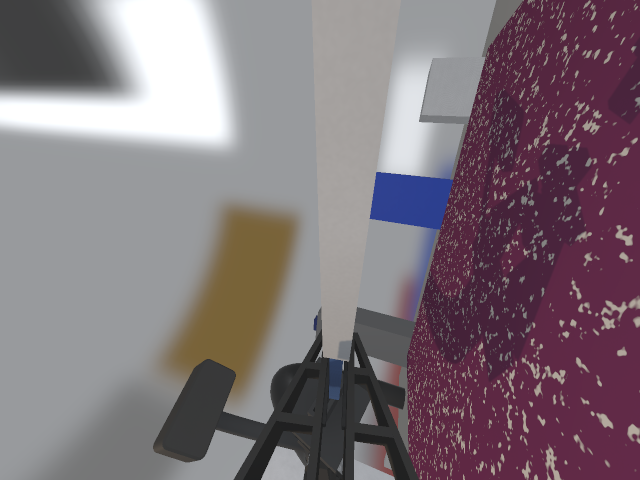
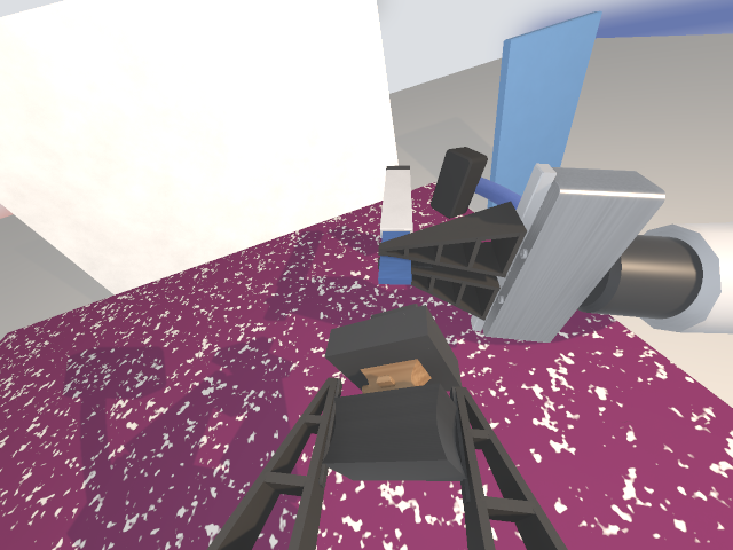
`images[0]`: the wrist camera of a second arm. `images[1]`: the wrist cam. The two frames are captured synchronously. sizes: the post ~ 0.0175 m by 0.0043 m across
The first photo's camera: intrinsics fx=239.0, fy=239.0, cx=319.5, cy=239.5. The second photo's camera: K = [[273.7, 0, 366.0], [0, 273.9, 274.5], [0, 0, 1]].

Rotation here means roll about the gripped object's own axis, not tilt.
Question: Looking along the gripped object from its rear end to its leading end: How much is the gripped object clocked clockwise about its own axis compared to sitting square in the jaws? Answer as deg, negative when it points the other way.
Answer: -25
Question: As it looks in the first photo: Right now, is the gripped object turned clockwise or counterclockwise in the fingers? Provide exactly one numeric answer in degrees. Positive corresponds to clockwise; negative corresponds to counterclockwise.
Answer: +25
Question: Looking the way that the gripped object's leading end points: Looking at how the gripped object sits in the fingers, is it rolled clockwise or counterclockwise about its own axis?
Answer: counterclockwise
